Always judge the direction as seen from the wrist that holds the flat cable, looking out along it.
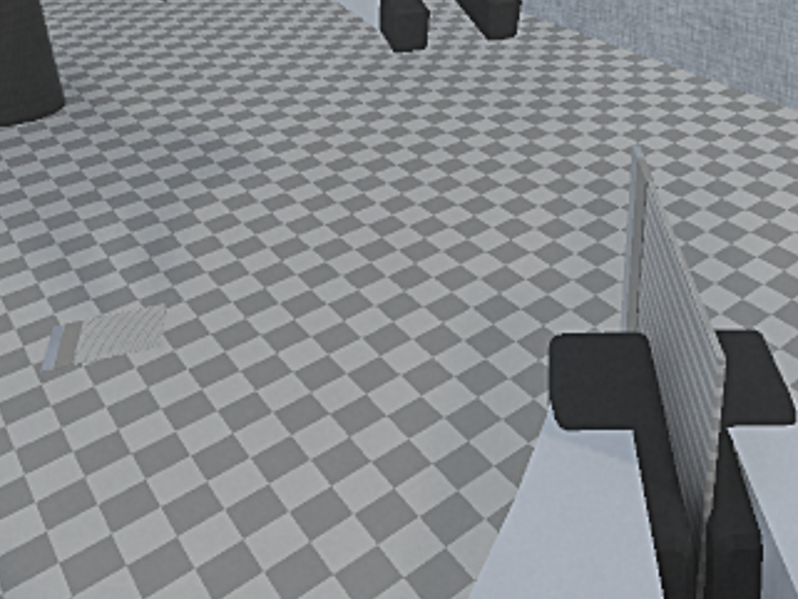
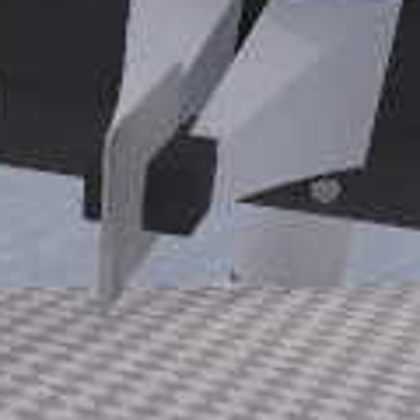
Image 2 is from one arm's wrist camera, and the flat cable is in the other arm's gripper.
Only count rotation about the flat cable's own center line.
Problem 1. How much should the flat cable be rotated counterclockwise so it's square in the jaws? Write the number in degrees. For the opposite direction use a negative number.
3.5
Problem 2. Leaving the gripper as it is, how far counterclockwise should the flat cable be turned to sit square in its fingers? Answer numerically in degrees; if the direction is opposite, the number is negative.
3.5
